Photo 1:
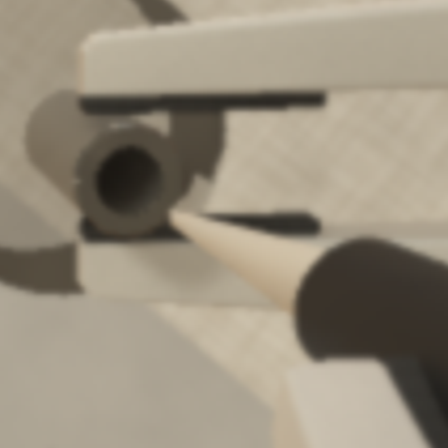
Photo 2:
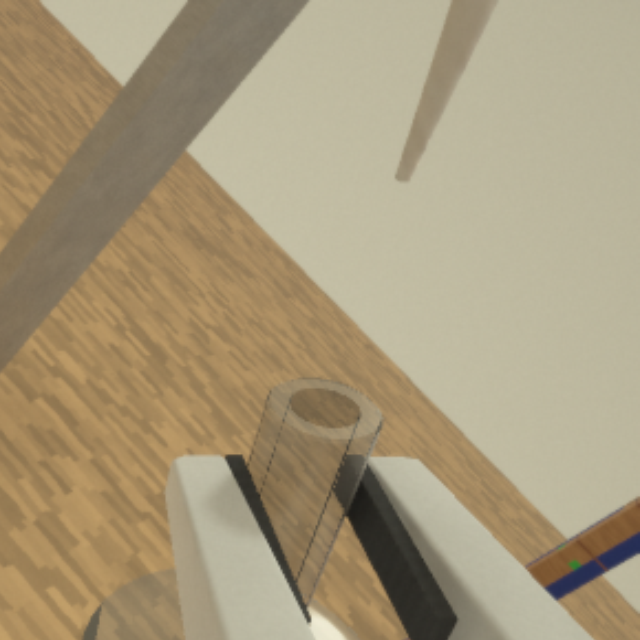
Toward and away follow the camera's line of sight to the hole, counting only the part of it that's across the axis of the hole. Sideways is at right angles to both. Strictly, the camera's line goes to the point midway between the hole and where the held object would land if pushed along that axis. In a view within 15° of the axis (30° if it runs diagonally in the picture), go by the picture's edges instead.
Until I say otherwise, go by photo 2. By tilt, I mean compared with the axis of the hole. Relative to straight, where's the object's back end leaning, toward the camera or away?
It's leaning toward the camera.
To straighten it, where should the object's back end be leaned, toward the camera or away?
It should be leaned away from the camera.
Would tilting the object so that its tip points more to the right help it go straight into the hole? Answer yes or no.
yes
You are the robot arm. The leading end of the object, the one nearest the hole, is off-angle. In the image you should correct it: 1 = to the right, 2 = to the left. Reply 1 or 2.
1
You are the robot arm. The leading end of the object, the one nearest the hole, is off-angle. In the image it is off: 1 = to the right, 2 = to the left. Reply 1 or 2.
2
